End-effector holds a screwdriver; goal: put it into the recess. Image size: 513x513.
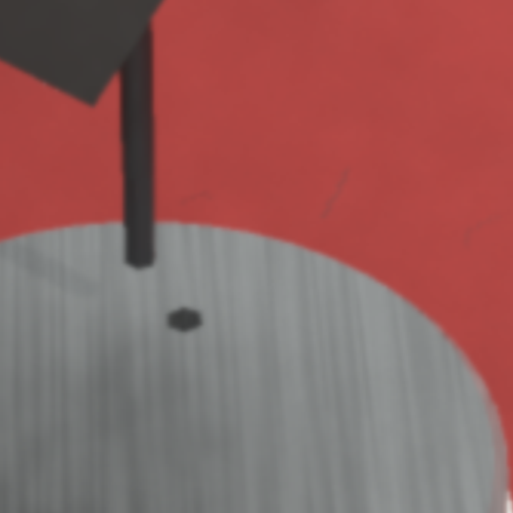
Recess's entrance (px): x=184, y=319
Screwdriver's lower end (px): x=140, y=261
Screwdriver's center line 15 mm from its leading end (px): x=137, y=124
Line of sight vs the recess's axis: 49 deg
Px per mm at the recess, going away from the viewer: 6.9
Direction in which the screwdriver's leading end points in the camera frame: [-0.03, 0.83, 0.55]
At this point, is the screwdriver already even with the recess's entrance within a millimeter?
No
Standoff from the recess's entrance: 6.4 mm
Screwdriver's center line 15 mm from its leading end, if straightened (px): x=133, y=134
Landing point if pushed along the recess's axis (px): x=142, y=313
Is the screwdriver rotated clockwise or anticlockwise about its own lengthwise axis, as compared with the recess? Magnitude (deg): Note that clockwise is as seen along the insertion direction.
Can't tell exactly from this view: somewhere between 20 deg clockwise and 13 deg anticlockwise. A closer look or another angle would help.
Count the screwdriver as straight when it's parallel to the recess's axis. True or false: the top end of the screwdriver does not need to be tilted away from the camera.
True
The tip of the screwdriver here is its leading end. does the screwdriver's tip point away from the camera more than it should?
no
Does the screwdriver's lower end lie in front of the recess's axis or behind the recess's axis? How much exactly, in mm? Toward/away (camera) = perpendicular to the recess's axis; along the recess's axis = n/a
1.2 mm behind
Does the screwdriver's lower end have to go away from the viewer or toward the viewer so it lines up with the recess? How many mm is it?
1.2 mm toward
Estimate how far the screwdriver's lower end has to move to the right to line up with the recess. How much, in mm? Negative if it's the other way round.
3.9
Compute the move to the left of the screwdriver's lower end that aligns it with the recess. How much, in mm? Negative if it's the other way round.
-3.9
